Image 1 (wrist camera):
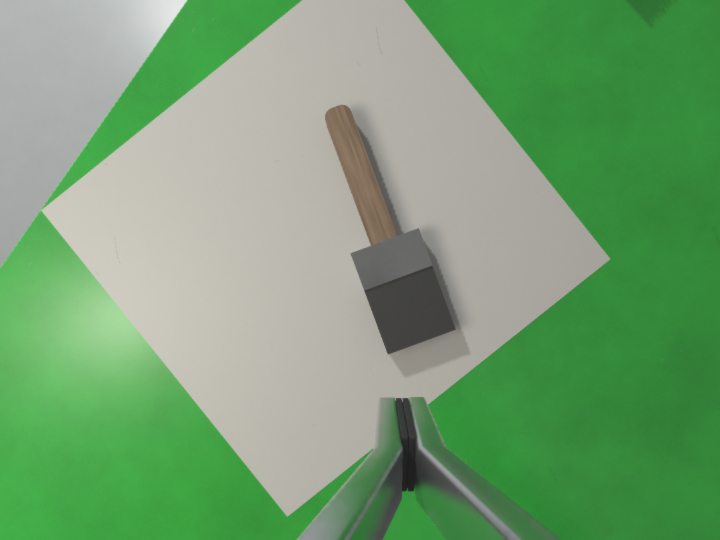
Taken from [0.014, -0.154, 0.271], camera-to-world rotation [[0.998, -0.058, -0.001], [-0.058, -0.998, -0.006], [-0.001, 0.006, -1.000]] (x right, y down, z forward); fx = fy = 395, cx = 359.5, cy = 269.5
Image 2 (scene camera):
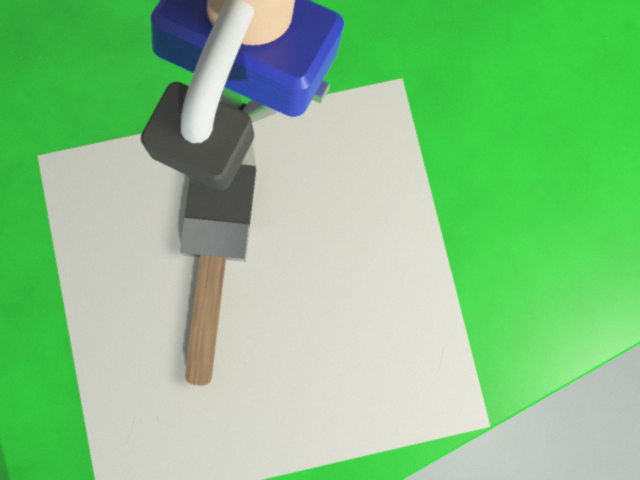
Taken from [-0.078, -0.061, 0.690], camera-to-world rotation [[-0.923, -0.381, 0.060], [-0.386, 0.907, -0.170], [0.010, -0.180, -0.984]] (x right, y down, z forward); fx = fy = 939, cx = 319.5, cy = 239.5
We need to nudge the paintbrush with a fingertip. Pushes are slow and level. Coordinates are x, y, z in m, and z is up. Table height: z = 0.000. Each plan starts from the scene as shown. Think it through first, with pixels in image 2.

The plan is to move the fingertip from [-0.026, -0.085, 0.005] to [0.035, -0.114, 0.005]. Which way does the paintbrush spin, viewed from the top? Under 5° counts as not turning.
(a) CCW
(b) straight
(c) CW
Center of mass: [213, 251]
Path: [256, 352] to [195, 283]
Looking along the push, its line passes 0.026 m left of the center of mass.
Pushing on the left turns it clockwise.
Answer: c

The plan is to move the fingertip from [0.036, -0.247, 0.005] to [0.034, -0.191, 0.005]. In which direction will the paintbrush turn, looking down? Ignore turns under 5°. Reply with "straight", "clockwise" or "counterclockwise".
Center of mass: [213, 251]
Path: [265, 123] to [238, 190]
The line of the push goes through the center of mass.
That leaves almost no lever to turn it.
Answer: straight
